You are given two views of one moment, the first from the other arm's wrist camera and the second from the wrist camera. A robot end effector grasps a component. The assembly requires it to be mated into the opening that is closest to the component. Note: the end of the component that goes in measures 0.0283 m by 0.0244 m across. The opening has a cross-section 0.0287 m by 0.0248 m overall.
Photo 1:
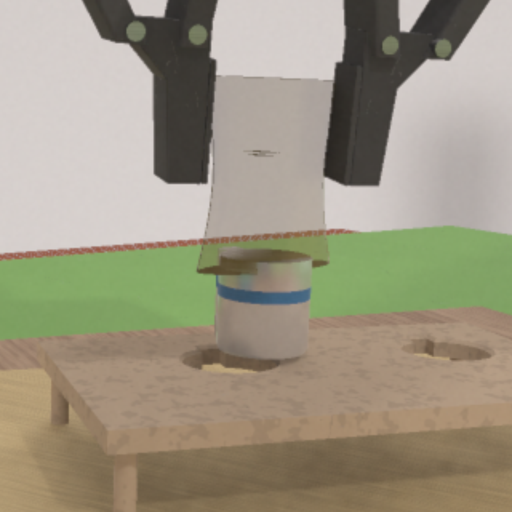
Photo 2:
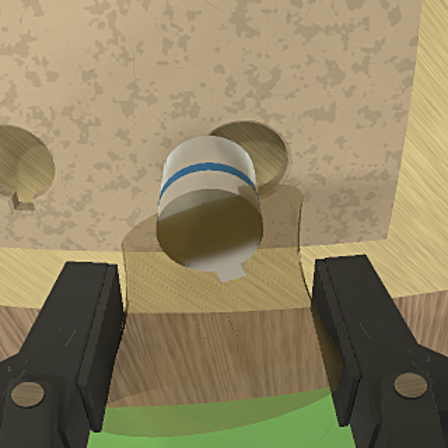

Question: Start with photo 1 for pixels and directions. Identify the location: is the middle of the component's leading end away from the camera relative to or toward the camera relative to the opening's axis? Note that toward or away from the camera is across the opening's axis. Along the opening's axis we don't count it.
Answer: away
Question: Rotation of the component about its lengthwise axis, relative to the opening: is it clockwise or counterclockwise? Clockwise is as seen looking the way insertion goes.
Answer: counterclockwise
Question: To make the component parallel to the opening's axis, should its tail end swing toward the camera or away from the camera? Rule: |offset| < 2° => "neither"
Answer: neither
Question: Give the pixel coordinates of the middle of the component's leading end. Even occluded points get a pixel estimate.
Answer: (261, 348)
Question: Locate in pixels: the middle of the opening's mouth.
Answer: (229, 359)
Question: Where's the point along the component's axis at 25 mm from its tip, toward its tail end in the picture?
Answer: (265, 255)
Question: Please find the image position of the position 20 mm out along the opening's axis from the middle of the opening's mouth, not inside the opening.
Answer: (232, 285)
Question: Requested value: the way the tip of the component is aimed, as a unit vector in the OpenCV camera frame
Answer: [-0.03, 0.99, 0.16]
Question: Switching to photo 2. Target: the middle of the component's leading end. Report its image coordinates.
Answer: (208, 173)
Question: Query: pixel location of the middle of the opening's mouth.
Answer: (243, 164)
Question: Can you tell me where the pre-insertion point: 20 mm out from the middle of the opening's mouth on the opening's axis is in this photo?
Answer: (249, 207)
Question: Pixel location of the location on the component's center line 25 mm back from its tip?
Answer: (209, 232)
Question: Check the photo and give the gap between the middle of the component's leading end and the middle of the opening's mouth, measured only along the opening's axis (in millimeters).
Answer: 2.3
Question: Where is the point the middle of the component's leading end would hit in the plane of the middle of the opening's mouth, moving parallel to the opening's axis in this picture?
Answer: (208, 169)
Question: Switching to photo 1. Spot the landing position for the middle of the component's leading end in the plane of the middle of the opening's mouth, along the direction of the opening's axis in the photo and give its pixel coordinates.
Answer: (261, 357)
